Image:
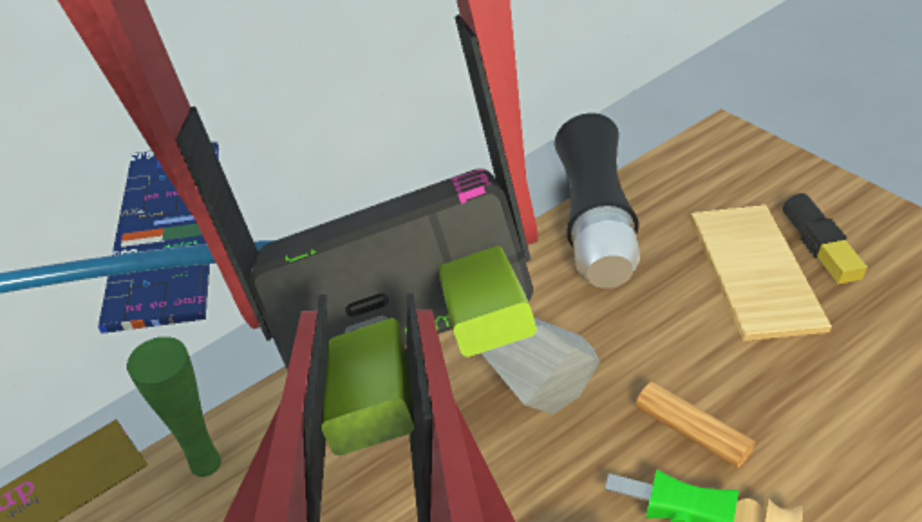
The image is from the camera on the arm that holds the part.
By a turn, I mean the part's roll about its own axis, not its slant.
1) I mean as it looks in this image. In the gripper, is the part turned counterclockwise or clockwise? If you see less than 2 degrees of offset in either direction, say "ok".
counterclockwise
